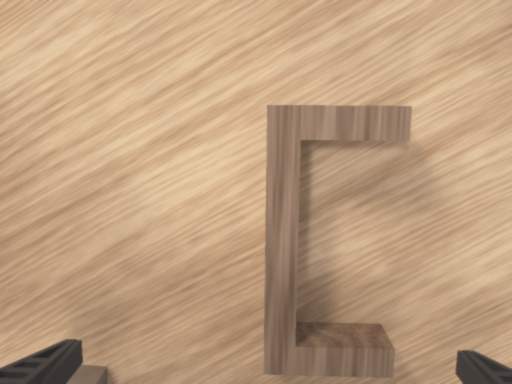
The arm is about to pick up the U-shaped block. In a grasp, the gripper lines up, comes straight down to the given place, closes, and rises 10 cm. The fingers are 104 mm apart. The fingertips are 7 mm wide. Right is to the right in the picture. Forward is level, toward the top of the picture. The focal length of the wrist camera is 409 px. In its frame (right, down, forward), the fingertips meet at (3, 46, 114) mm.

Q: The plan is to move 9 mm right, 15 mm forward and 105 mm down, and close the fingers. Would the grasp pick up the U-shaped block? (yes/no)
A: yes

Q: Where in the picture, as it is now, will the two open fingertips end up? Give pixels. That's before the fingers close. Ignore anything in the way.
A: (187, 216) and (385, 220)

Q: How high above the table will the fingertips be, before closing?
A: 10 mm

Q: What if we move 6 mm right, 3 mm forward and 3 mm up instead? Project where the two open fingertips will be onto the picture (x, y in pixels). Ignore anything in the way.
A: (100, 346) and (486, 357)

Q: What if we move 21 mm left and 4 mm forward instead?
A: (10, 336) and (381, 347)
